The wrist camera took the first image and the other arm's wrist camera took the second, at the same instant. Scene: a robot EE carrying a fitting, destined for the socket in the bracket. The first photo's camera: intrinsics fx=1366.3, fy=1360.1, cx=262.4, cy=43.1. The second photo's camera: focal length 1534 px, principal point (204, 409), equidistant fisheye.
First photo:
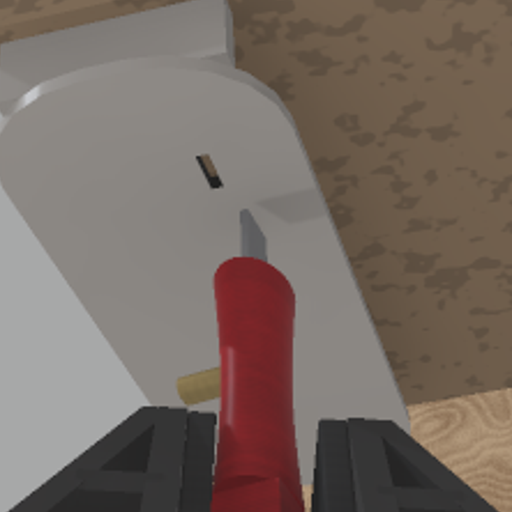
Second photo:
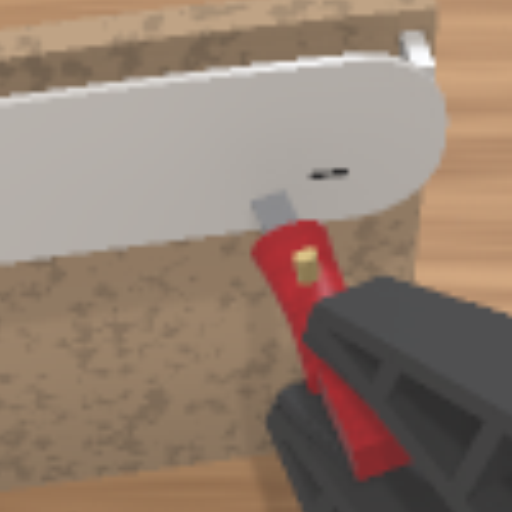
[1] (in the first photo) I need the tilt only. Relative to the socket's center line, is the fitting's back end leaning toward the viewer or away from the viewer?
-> Toward

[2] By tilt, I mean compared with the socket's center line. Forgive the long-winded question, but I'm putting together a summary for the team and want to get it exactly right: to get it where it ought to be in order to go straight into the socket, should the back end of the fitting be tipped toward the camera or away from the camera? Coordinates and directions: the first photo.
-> Away

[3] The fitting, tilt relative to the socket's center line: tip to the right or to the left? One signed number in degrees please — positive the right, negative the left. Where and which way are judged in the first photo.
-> 2

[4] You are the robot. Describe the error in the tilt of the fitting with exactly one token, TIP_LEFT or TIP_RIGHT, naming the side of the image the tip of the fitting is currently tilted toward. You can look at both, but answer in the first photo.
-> TIP_RIGHT

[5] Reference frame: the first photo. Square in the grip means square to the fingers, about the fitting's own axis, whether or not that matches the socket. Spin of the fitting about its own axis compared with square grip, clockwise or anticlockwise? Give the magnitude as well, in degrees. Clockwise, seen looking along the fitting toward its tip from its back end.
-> Anticlockwise, 26 degrees

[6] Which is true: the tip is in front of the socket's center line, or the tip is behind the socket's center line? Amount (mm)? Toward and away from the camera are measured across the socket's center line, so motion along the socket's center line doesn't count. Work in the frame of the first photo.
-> Behind, 8.0 mm

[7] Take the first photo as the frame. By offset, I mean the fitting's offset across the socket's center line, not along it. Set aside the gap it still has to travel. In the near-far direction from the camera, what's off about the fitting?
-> It's too far from the camera.
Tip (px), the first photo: (253, 224)
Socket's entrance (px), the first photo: (209, 171)
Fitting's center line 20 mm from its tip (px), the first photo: (256, 383)
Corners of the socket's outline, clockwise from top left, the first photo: (195, 156), (208, 153), (224, 186), (211, 189)
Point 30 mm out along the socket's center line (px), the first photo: (220, 454)
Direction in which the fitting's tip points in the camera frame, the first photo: [-0.02, -0.63, 0.78]
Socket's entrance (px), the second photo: (328, 174)
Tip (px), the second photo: (267, 196)
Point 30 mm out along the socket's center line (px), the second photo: (373, 336)
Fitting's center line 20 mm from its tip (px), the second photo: (314, 298)
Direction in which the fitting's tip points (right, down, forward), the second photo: [-0.28, -0.76, 0.59]
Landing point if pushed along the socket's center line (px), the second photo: (266, 192)
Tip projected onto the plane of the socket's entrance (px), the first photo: (253, 216)
